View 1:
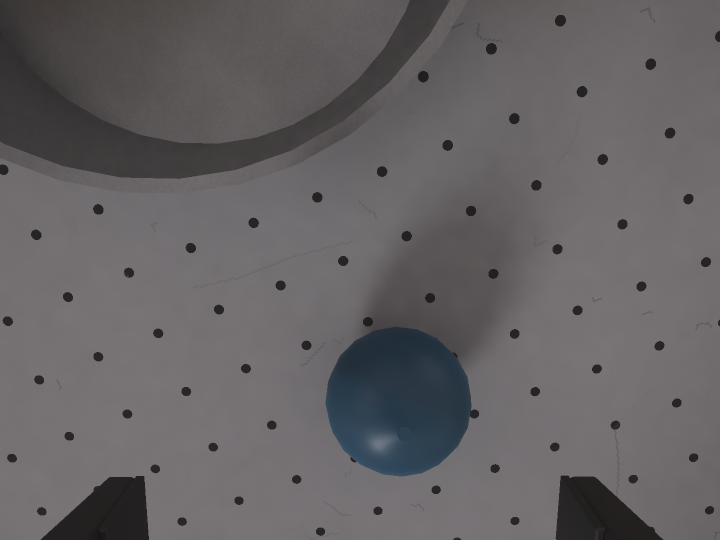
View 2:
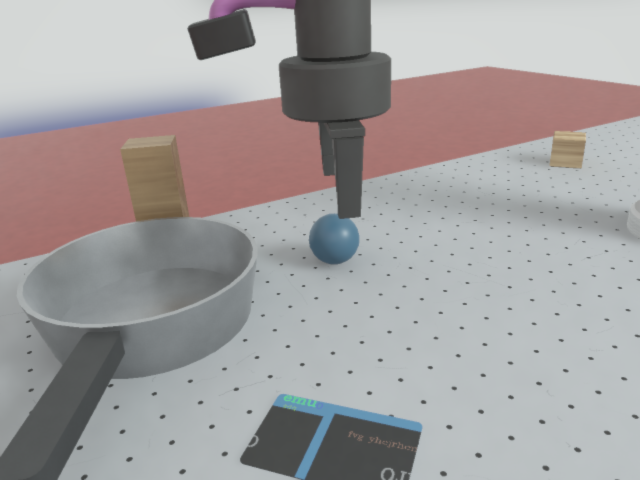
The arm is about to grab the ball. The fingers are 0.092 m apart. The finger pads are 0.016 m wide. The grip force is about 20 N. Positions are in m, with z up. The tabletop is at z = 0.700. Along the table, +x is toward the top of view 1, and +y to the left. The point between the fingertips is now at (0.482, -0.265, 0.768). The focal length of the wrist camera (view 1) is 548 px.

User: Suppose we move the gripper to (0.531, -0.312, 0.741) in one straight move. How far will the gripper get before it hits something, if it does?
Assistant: All the way
